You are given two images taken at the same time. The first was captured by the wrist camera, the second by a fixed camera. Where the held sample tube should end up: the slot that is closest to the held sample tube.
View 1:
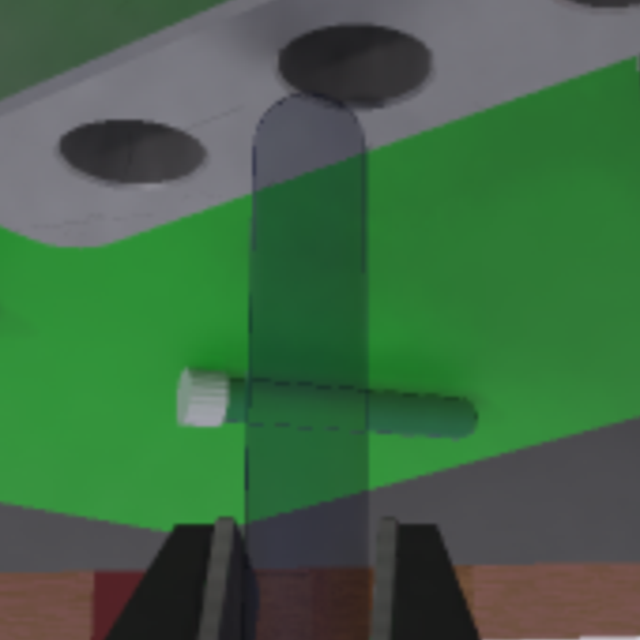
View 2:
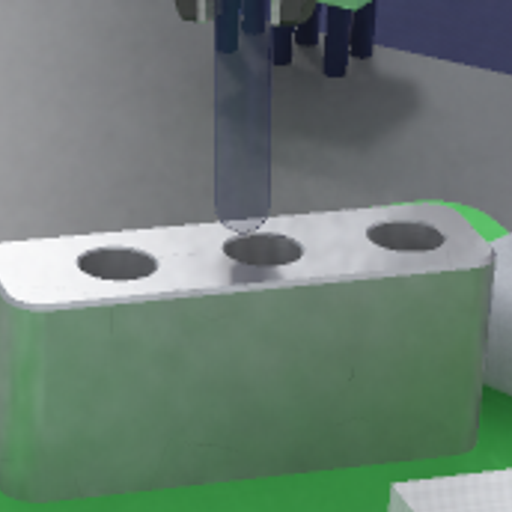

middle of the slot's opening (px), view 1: (355, 69)
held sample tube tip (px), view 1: (310, 98)
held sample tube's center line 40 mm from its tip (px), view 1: (304, 630)
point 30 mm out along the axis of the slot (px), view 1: (368, 438)
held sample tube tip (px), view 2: (242, 229)
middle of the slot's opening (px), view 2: (263, 248)
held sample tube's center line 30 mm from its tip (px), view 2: (243, 46)
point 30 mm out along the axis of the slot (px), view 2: (275, 61)
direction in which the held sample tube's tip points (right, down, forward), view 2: [0.03, 0.80, 0.61]
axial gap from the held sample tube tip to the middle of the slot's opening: 3 mm
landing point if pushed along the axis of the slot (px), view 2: (241, 245)
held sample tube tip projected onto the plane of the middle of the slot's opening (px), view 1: (310, 69)
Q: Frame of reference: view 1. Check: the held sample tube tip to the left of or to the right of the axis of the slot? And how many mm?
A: left, 4 mm
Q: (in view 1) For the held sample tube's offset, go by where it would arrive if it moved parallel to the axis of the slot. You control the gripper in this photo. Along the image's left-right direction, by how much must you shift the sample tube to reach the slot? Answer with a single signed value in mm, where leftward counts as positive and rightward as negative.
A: -4 mm
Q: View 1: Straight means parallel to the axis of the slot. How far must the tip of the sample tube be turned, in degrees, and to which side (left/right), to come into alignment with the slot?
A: 1.6 degrees, left
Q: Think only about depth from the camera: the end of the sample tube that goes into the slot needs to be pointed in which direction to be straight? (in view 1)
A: Away from the camera
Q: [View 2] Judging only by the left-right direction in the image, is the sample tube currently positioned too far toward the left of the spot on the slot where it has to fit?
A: Yes
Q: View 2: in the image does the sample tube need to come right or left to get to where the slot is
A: right
